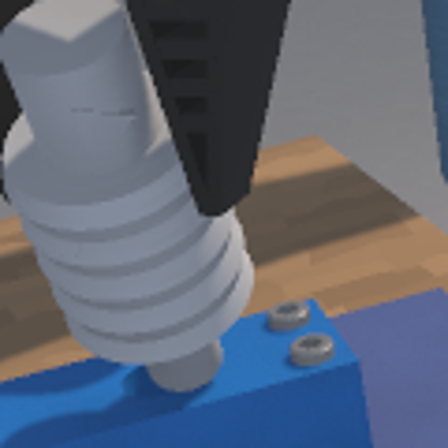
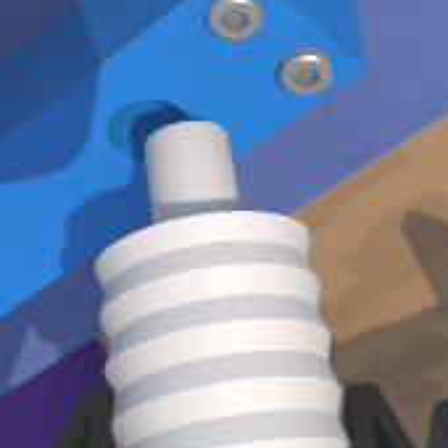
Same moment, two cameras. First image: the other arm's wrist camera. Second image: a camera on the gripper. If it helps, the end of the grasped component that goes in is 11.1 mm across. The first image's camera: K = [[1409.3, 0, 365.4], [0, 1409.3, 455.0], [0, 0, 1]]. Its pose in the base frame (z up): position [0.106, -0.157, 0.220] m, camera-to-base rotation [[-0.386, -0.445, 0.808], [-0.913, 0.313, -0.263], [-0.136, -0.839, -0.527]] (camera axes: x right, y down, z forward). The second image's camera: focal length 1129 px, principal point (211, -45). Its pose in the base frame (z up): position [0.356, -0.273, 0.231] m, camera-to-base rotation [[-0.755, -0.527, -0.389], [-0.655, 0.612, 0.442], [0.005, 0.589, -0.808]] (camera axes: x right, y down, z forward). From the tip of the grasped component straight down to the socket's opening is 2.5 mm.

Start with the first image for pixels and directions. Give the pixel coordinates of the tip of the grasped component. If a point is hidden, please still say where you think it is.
(186, 363)
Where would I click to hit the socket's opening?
(159, 377)
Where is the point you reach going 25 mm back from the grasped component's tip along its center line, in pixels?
(140, 241)
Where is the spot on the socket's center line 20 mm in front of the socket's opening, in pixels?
(129, 254)
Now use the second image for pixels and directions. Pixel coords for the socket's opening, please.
(150, 131)
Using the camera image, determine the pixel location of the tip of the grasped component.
(185, 139)
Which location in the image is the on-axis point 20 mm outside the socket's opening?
(144, 252)
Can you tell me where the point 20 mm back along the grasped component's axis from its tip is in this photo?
(208, 290)
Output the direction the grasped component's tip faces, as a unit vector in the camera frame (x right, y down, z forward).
[-0.15, -0.81, 0.56]
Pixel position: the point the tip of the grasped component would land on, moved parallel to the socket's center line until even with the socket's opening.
(185, 126)
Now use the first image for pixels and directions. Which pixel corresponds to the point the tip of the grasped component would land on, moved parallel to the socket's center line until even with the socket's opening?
(189, 378)
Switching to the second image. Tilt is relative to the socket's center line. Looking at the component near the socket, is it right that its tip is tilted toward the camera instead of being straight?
Yes
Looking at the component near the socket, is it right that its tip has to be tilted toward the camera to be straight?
No
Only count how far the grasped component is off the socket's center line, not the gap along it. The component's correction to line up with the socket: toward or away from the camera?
Away
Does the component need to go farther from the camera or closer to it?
Farther from the camera, by 1.2 mm.
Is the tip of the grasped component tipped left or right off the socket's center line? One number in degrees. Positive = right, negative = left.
-9
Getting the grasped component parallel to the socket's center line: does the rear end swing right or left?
left
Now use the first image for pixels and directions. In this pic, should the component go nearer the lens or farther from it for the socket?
Farther
